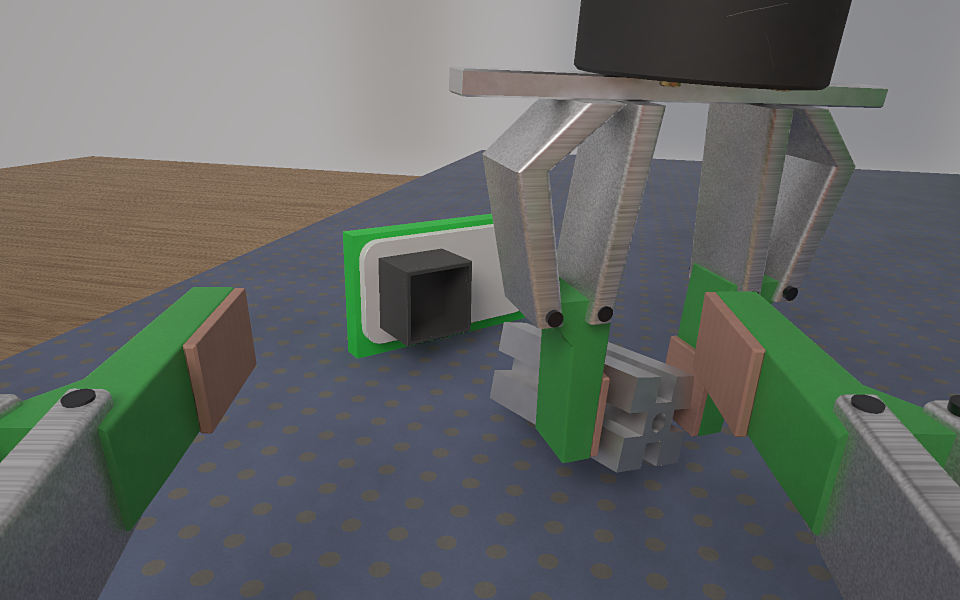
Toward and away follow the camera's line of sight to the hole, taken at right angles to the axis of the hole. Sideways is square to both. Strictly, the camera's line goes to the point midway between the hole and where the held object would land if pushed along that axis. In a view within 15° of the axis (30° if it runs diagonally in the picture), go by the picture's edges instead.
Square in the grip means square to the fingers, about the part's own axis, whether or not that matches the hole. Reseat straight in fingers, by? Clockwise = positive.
-12°
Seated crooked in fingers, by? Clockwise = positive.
+12°
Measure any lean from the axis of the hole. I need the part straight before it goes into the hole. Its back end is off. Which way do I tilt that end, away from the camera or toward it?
Away from the camera.
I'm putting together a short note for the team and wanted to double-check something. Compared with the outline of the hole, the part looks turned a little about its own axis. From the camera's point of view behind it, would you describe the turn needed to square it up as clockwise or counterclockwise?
Counterclockwise
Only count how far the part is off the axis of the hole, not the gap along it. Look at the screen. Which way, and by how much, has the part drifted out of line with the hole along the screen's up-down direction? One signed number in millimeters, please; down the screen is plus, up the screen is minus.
+4 mm
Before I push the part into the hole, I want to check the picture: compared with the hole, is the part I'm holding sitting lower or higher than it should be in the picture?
lower
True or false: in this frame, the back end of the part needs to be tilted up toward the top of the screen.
False
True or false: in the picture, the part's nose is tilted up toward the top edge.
False
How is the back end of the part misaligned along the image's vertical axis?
Tilted up
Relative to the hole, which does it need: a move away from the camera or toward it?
toward
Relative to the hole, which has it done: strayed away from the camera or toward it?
away
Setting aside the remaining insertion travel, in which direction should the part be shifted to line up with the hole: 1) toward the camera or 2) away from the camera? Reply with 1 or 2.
1
